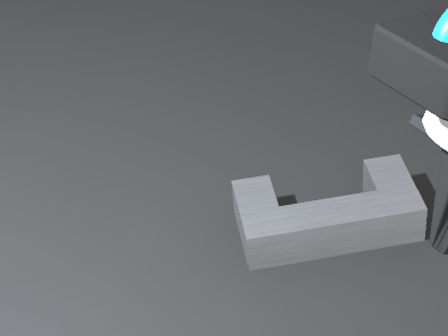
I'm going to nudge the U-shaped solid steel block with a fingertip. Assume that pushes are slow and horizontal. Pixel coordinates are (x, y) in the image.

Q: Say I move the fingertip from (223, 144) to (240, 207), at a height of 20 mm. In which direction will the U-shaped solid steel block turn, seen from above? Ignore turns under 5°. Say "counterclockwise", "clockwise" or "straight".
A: counterclockwise
